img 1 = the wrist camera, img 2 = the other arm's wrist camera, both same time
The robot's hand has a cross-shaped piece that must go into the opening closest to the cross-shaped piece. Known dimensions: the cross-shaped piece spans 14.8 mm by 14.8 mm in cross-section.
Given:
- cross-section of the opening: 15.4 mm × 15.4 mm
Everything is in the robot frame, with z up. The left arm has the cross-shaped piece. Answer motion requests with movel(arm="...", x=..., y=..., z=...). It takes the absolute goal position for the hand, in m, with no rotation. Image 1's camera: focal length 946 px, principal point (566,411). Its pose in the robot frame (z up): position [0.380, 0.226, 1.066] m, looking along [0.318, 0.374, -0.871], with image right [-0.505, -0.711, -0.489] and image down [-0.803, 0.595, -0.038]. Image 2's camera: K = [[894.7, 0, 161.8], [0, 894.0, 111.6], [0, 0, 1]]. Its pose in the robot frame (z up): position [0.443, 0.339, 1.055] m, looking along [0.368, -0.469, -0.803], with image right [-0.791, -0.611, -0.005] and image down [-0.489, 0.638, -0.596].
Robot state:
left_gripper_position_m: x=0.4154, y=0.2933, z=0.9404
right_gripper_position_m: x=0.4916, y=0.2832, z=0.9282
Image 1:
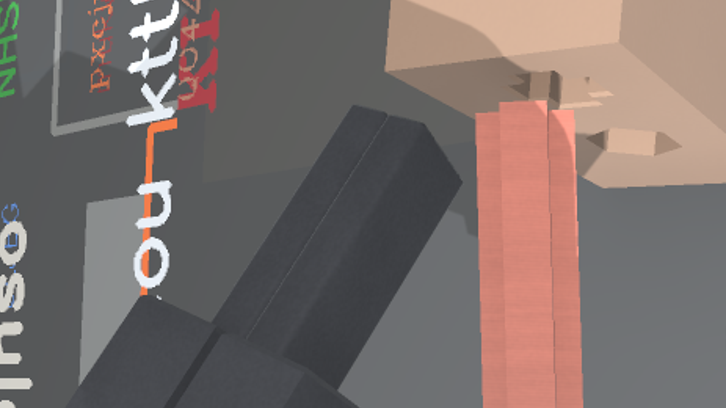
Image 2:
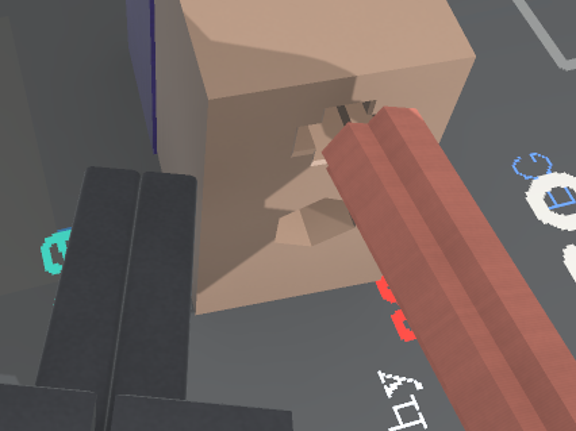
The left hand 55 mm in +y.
movel(arm="left", x=0.4154, y=0.3483, z=0.9404)
